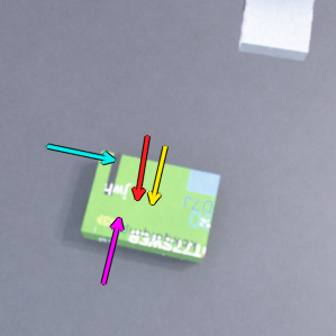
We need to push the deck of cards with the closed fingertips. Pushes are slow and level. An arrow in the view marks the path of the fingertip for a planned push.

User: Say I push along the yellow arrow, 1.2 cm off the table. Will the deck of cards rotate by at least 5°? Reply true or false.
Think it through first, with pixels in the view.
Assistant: The push goes from [165, 147] to [152, 202].
In the view, it goes mostly down.
The center of mass is at [151, 206].
The push's line passes through the center of mass.
Pushing down, through the center of mass, slides it with almost no turn.
Answer: false
